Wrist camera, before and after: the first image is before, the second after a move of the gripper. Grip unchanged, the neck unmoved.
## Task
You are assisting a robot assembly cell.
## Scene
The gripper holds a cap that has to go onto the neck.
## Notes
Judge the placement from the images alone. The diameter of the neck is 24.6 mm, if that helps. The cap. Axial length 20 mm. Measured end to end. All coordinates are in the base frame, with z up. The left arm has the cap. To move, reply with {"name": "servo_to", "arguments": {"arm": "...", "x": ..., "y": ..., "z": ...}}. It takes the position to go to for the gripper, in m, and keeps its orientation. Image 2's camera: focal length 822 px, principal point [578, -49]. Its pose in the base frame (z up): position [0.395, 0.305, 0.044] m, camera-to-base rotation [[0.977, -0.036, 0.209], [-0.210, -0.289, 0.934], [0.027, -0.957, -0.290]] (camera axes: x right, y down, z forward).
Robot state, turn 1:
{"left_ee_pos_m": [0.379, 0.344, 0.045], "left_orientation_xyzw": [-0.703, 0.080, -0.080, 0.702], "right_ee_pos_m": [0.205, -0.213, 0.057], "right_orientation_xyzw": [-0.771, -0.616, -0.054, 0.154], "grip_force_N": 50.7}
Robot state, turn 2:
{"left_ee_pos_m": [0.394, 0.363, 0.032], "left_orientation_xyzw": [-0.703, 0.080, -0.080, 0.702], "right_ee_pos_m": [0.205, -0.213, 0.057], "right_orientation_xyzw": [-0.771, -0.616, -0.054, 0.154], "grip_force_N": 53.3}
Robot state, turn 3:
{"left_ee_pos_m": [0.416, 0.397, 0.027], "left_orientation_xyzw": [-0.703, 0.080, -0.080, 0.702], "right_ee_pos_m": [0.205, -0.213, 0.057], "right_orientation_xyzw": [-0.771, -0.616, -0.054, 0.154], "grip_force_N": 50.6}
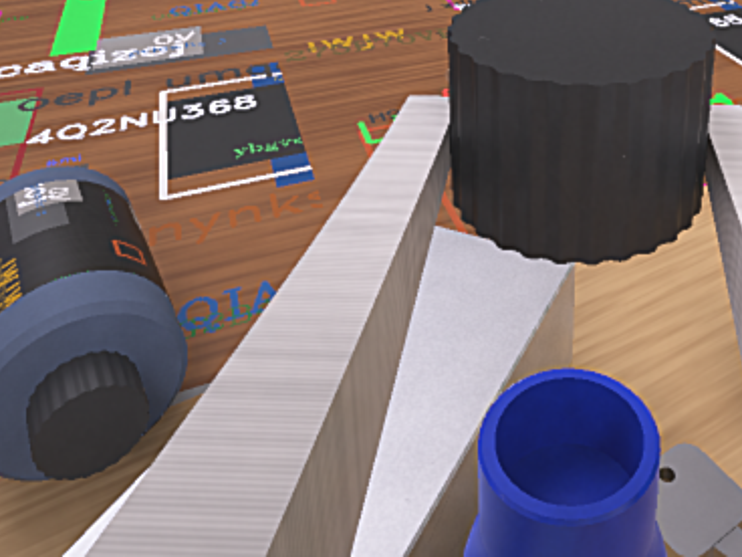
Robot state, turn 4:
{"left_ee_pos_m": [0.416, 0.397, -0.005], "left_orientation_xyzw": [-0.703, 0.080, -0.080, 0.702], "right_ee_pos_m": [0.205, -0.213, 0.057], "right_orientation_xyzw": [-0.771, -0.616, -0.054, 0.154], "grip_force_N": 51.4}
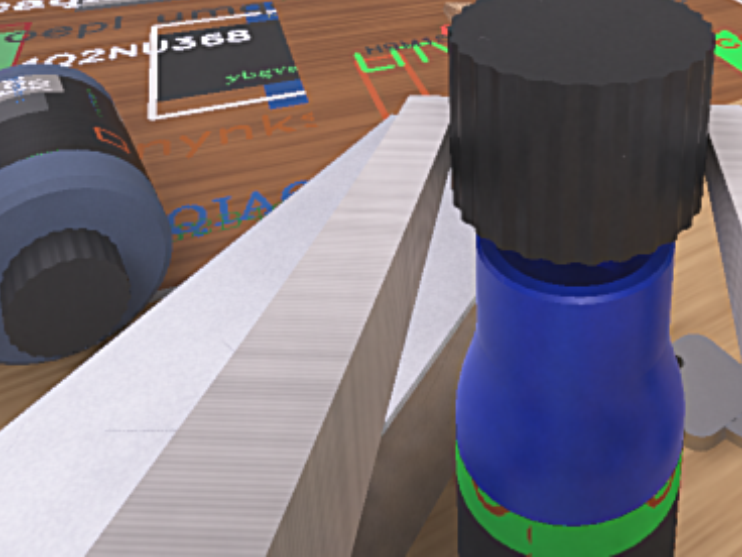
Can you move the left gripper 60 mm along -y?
{"name": "servo_to", "arguments": {"arm": "left", "x": 0.416, "y": 0.337, "z": -0.005}}
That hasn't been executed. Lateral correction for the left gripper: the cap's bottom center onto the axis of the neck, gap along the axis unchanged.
{"name": "servo_to", "arguments": {"arm": "left", "x": 0.416, "y": 0.397, "z": -0.005}}
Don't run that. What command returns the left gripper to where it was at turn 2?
{"name": "servo_to", "arguments": {"arm": "left", "x": 0.394, "y": 0.363, "z": 0.032}}
